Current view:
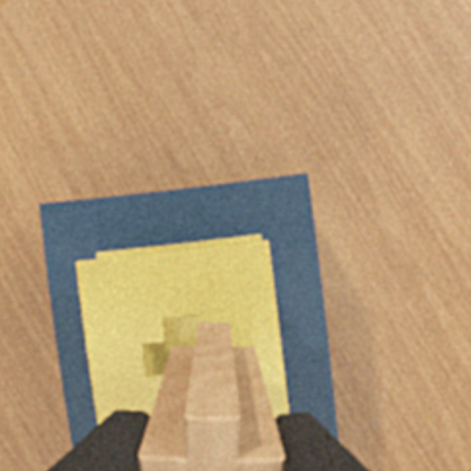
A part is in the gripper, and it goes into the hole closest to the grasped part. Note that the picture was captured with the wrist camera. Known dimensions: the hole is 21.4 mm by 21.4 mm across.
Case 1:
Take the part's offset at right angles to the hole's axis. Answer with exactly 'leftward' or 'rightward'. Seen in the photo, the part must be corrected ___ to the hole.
leftward
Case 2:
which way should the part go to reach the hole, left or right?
left
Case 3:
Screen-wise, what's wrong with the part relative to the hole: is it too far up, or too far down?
It's too far up on the screen.
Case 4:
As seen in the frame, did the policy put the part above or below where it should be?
Above
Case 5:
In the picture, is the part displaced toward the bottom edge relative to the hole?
No
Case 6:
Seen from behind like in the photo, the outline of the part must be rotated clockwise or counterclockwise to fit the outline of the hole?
counterclockwise
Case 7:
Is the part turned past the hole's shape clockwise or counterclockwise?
clockwise
